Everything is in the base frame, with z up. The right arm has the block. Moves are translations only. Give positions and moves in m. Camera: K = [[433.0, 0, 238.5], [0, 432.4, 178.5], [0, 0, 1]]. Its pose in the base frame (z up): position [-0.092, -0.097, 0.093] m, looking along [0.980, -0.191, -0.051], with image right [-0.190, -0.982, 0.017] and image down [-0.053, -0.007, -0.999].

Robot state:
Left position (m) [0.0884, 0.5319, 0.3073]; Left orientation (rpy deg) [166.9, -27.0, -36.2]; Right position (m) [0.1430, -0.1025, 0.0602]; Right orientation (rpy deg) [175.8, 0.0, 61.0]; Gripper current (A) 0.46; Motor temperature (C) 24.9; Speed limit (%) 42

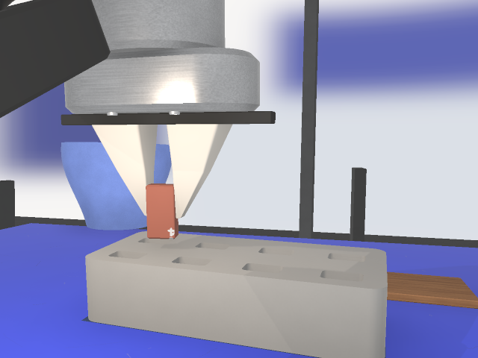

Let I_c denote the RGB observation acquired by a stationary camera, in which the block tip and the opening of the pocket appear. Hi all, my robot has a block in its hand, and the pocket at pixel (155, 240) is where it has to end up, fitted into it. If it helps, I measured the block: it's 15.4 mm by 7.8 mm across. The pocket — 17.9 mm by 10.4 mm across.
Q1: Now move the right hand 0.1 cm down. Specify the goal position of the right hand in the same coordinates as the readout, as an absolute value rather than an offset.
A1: [0.1430, -0.1025, 0.0592]
